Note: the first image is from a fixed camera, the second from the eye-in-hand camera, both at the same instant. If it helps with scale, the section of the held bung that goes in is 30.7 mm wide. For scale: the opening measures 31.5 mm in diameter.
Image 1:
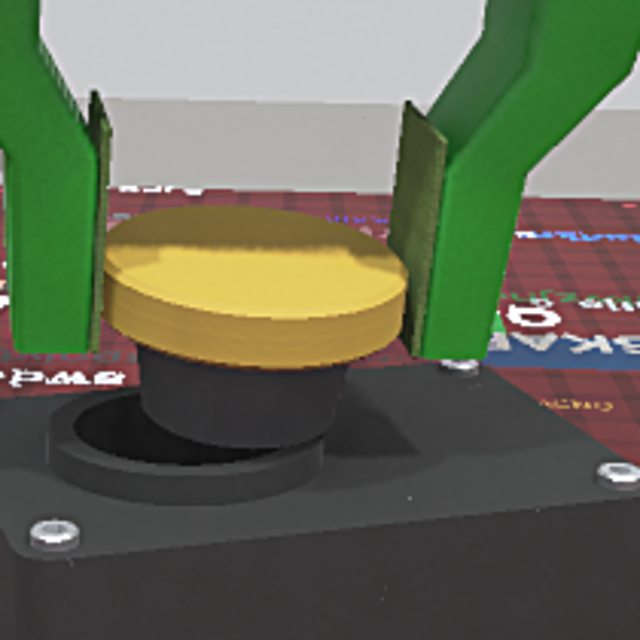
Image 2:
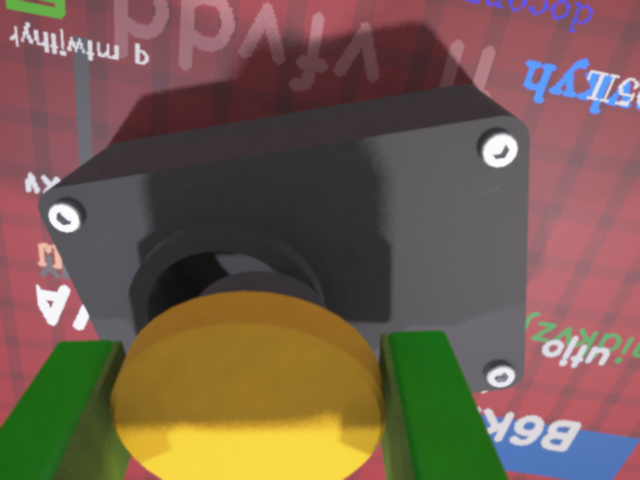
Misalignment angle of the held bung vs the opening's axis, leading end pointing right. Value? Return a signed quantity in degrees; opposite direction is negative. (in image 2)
-4

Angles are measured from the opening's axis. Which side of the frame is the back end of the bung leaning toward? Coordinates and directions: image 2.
Right

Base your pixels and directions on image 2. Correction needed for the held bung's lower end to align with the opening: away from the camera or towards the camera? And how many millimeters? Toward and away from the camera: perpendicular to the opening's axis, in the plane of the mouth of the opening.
away, 2.5 mm

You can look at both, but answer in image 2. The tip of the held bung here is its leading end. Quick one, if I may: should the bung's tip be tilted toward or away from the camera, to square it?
Away

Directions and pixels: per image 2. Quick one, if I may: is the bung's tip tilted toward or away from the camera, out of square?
Toward

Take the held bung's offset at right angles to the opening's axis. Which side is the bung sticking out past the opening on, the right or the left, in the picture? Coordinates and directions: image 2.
right

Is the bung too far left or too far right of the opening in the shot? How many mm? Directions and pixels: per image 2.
Right, 7.1 mm

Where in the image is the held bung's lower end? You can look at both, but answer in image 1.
(237, 406)

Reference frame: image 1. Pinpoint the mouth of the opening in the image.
(185, 426)

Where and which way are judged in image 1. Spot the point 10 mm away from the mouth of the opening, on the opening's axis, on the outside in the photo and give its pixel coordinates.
(186, 358)

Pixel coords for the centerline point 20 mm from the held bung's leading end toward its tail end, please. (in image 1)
(249, 274)

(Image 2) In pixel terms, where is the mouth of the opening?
(226, 319)

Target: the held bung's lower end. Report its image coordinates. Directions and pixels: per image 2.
(261, 326)

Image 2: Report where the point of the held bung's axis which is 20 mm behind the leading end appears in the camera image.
(251, 412)

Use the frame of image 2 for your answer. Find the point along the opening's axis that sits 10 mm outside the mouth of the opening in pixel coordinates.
(215, 353)

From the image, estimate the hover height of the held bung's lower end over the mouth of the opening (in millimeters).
2.5 mm

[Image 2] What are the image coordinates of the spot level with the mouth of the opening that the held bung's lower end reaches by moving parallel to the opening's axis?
(263, 318)

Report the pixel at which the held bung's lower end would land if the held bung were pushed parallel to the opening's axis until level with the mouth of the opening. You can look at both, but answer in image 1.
(237, 423)
